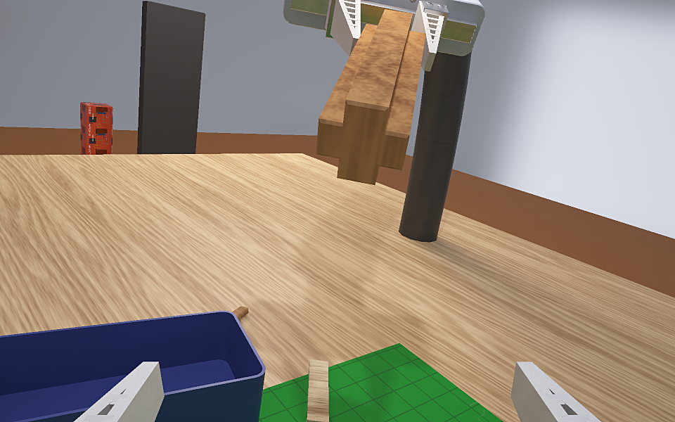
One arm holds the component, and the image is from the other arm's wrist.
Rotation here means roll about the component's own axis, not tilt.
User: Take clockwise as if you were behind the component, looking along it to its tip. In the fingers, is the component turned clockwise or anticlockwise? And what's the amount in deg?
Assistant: 5° clockwise

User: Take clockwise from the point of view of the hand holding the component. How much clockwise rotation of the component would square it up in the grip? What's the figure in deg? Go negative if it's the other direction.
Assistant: -5

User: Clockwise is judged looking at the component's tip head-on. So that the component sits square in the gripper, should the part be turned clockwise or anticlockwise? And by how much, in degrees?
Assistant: 5° clockwise

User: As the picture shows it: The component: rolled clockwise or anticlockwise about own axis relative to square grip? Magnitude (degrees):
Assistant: 5° anticlockwise
